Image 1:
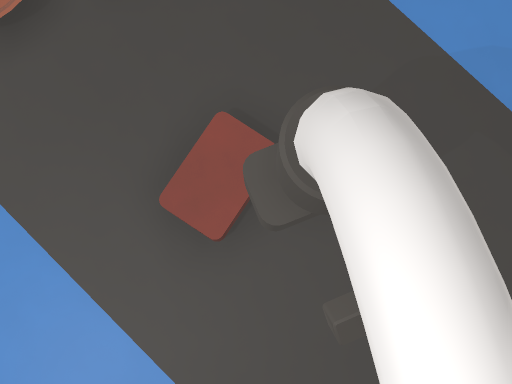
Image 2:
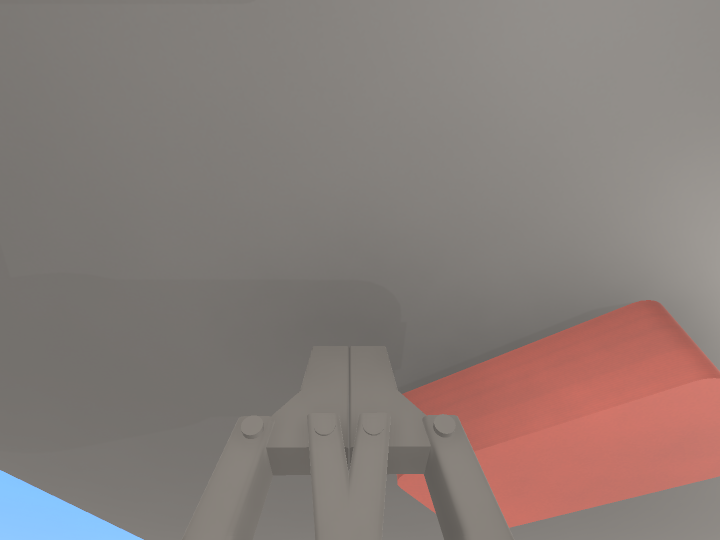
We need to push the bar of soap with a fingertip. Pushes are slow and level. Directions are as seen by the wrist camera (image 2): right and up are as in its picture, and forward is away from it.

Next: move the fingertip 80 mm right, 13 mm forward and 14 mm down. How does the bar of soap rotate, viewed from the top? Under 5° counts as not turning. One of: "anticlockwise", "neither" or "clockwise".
clockwise
